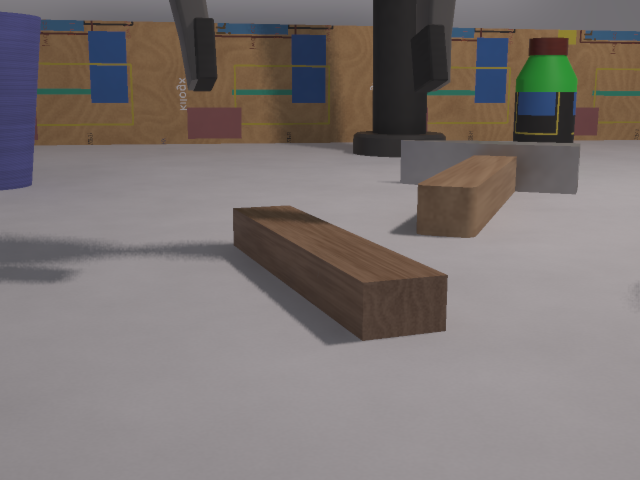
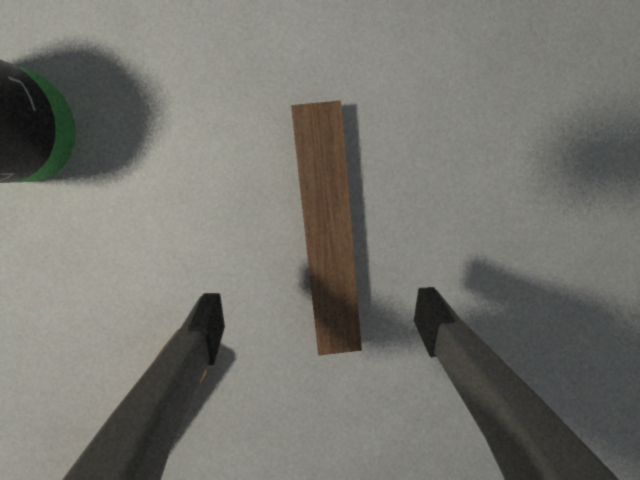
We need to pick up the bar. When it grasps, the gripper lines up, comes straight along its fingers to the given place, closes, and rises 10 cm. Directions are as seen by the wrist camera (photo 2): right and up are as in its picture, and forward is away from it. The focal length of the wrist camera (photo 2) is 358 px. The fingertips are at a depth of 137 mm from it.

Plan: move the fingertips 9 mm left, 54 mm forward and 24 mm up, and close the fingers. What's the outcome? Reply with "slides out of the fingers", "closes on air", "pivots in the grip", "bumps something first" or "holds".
holds

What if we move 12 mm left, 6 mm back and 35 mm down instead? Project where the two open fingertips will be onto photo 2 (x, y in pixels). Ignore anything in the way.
[185, 408] and [387, 400]

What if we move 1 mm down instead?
[223, 311] and [415, 306]

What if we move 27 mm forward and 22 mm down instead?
[239, 346] and [399, 341]

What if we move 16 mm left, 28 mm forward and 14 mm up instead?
[205, 267] and [366, 263]

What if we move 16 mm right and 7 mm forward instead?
[268, 306] and [450, 301]

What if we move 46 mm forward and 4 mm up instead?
[247, 284] and [391, 280]
